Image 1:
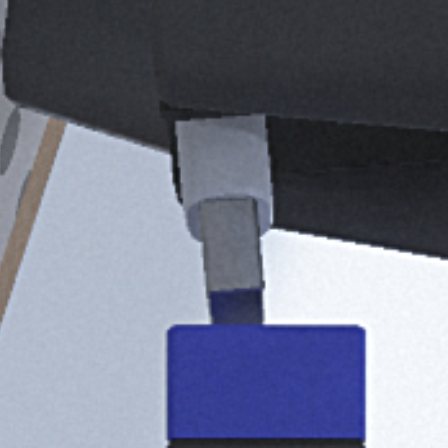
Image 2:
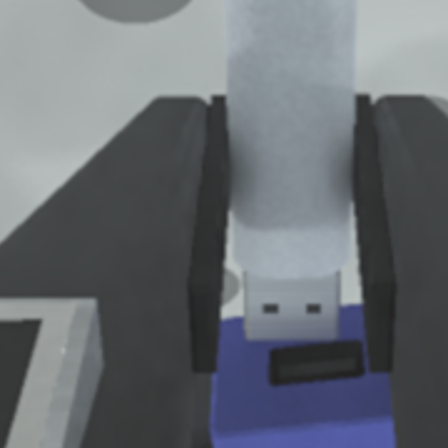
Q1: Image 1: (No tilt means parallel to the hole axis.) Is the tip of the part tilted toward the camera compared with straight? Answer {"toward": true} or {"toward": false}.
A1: {"toward": true}
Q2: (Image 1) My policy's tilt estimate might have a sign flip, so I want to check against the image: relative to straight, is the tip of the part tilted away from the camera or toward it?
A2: The tip is tilted toward the camera.
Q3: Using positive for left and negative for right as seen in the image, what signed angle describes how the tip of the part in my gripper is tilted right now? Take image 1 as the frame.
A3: -5°
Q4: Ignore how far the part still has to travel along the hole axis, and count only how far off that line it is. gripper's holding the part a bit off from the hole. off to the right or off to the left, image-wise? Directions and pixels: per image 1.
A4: to the left
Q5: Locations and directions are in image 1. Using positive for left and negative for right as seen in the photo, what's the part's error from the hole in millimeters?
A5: +3 mm
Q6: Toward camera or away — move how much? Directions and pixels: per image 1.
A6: 2 mm away from the camera.
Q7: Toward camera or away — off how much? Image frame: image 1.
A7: 2 mm toward the camera.
